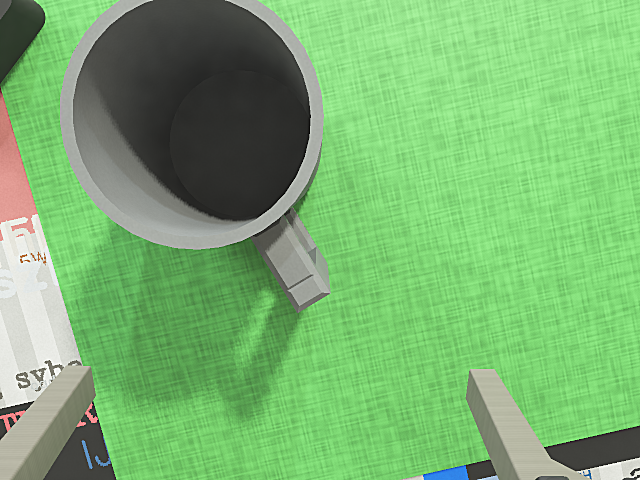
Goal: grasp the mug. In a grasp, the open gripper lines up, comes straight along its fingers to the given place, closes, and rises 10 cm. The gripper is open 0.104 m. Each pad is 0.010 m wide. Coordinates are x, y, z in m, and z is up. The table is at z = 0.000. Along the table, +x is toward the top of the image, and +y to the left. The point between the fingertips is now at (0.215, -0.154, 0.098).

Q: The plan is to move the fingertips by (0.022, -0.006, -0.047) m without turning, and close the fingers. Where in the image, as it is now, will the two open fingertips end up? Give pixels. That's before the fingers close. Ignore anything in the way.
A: (163, 275) and (449, 277)

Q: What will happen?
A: It's held firmly, and lifts cleanly.

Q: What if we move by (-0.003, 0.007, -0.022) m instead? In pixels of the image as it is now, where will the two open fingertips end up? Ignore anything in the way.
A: (101, 364) and (424, 366)
